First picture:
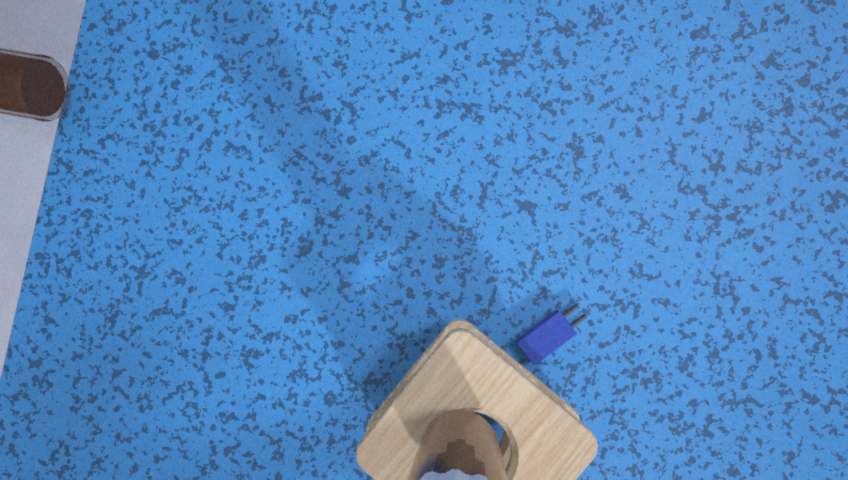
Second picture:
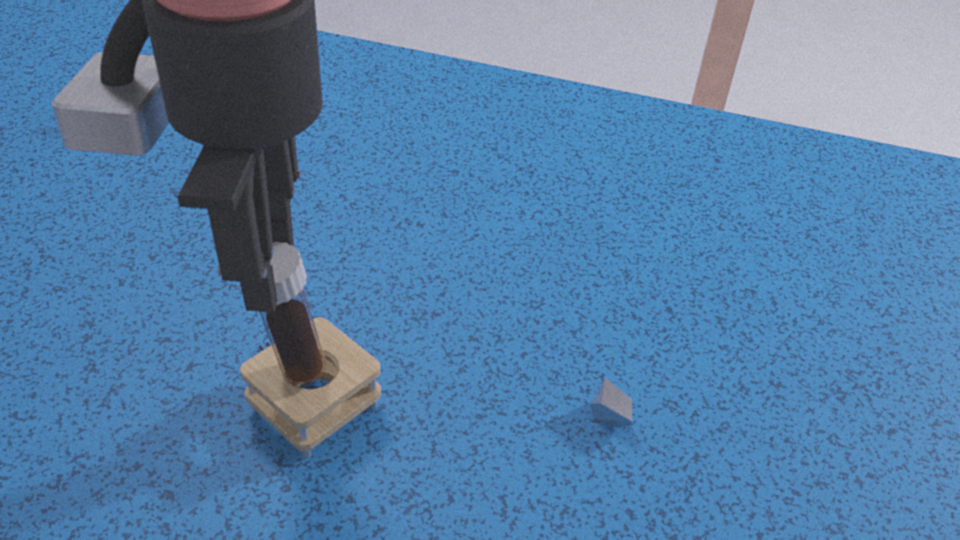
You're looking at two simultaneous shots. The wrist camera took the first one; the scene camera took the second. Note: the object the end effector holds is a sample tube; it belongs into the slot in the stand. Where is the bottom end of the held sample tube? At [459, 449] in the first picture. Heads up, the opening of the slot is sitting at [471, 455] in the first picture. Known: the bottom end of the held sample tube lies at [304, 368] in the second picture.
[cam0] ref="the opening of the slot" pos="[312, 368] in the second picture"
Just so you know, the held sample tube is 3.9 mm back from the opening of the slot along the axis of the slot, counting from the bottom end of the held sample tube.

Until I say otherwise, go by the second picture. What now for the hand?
Tilt the sample tube's rear end 8° to the right, pivoting on its tip. Move the sample tube 4.3 mm to the right and 2.7 mm away from the viewer. Then guide it straight in.
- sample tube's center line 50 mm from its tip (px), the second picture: [284, 310]
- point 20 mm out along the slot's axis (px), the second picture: [309, 345]
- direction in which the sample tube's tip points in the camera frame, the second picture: [0.07, 0.72, 0.69]
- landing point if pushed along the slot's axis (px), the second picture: [305, 373]
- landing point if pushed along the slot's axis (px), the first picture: [459, 444]
